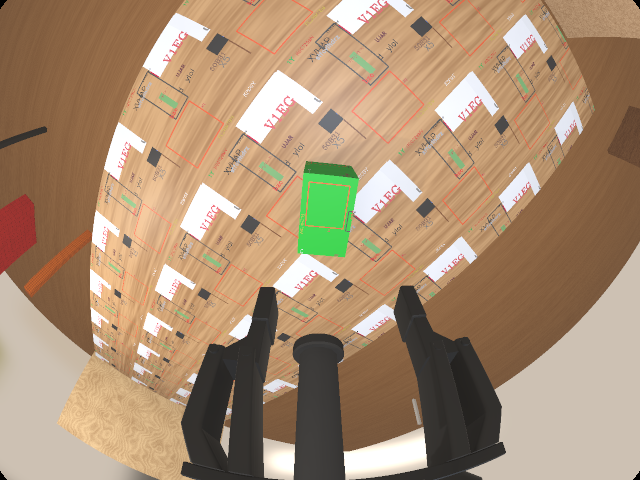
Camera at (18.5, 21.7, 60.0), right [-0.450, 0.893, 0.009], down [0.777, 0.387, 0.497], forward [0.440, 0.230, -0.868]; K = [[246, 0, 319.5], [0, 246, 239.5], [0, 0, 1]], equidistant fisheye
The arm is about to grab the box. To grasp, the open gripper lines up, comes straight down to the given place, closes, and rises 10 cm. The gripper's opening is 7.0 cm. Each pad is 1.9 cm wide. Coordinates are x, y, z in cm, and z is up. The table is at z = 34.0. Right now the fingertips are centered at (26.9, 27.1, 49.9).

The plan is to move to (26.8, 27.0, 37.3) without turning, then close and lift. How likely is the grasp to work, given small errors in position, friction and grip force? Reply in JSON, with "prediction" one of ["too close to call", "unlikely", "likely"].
{"prediction": "likely"}

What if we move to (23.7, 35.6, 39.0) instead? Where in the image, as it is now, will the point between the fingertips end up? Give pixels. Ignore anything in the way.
(416, 229)

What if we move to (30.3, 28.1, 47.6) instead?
(324, 314)

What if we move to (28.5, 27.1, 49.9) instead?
(324, 319)

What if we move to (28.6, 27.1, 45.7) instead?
(322, 277)
